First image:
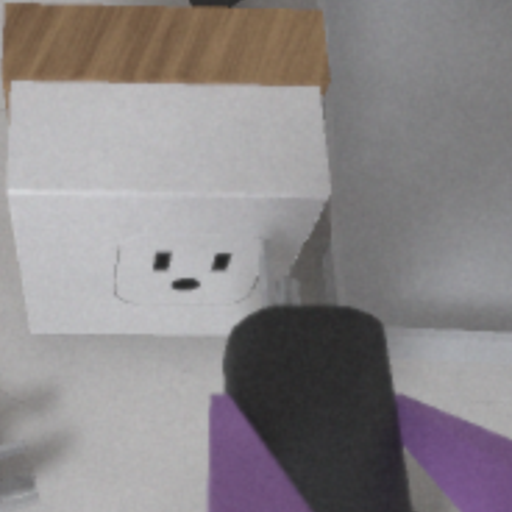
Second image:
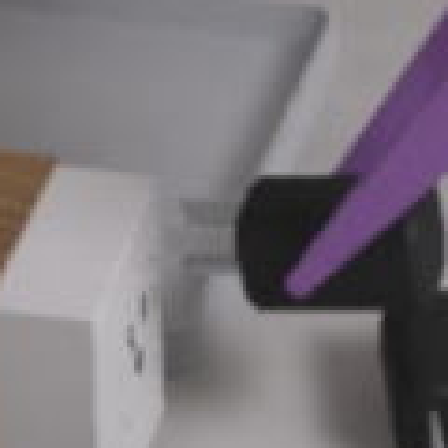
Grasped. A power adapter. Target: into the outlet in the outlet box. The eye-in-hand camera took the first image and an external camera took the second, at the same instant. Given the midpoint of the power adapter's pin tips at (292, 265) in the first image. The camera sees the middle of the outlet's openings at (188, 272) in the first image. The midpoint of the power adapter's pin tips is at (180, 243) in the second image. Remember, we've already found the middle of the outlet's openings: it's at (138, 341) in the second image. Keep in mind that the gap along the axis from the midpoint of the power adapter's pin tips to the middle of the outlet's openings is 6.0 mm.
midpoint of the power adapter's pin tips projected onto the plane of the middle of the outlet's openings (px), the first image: (289, 238)
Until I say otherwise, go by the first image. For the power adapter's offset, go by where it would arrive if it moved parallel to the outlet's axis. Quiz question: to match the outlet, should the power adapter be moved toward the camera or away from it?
Away from it
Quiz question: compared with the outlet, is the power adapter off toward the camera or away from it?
Toward it
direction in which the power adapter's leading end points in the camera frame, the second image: [-0.93, 0.02, 0.37]
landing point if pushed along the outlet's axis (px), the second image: (155, 241)
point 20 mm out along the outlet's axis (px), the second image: (223, 351)
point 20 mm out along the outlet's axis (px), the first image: (192, 358)
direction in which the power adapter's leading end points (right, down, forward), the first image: [0.02, -0.88, 0.47]
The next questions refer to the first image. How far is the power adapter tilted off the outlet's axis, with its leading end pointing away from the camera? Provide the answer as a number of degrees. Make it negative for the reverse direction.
10
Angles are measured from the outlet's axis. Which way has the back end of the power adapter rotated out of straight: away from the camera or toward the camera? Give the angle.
Toward the camera, 10°
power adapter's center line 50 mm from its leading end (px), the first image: (315, 503)
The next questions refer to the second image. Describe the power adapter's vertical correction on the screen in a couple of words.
Move it down
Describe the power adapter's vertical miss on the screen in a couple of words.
Too far up
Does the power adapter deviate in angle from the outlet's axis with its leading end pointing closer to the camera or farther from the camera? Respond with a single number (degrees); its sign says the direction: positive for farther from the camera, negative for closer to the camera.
7
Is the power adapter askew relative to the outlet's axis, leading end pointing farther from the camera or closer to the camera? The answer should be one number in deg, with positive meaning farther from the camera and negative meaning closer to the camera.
7
